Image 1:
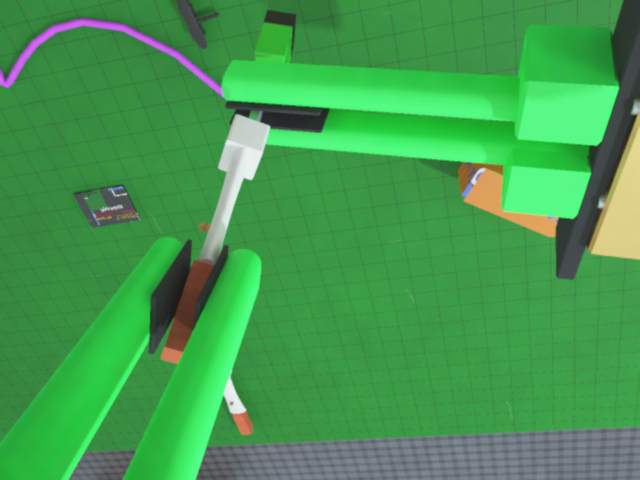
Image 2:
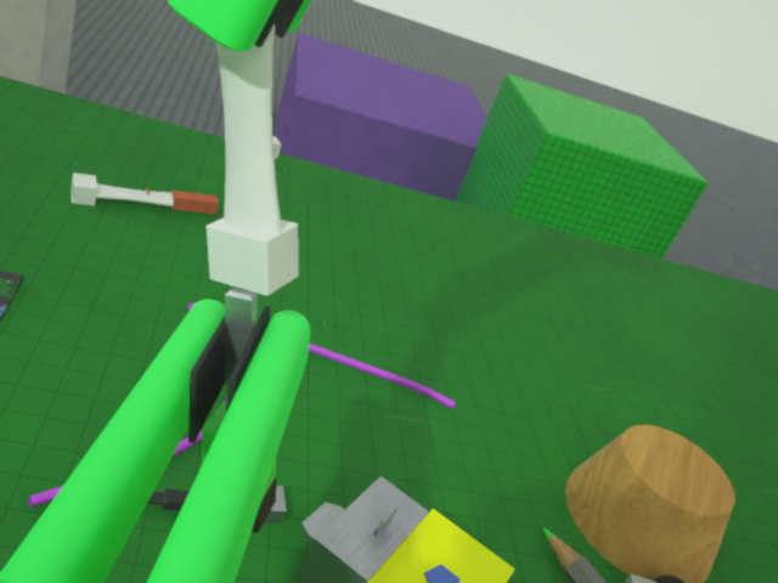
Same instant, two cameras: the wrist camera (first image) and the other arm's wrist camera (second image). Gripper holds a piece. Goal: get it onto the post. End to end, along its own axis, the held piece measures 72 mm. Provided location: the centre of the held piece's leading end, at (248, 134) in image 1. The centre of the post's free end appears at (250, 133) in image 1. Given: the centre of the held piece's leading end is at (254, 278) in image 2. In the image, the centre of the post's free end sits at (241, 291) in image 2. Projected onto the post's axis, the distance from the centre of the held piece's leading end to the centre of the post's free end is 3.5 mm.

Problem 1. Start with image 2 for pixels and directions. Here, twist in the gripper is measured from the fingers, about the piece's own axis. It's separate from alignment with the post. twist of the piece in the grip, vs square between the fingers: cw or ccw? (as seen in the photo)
cw
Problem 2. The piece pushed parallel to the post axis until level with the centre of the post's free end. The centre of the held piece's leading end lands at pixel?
(254, 294)
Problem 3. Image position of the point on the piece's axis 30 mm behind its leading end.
(247, 119)
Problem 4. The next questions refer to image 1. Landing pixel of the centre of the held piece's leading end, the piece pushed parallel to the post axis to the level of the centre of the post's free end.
(250, 126)
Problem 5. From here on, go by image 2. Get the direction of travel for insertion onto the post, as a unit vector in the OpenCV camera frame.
[-0.10, 0.87, 0.48]
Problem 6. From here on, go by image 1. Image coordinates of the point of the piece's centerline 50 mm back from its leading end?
(203, 275)
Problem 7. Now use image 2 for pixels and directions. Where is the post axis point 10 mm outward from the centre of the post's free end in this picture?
(241, 244)
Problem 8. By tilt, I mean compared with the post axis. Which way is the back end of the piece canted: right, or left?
It's canted left.
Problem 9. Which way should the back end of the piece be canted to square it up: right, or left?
It should be canted right.
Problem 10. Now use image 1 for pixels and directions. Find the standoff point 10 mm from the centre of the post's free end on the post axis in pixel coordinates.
(244, 155)
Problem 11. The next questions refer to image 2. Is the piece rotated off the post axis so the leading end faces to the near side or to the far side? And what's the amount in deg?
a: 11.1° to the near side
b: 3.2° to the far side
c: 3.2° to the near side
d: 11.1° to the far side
c
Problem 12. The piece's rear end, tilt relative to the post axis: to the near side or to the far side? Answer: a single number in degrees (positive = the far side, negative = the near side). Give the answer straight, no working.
3.2
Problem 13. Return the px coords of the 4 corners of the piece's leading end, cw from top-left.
(208, 279), (243, 260), (300, 276), (267, 297)
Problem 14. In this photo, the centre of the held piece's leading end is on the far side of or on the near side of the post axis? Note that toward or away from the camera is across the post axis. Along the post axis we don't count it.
Near side
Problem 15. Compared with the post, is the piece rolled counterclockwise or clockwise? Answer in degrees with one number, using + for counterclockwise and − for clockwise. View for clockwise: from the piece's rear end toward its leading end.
-13.8
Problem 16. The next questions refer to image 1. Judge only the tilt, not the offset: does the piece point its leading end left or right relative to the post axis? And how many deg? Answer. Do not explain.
Right, 0.9°
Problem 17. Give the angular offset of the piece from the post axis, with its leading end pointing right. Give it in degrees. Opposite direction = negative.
0.9
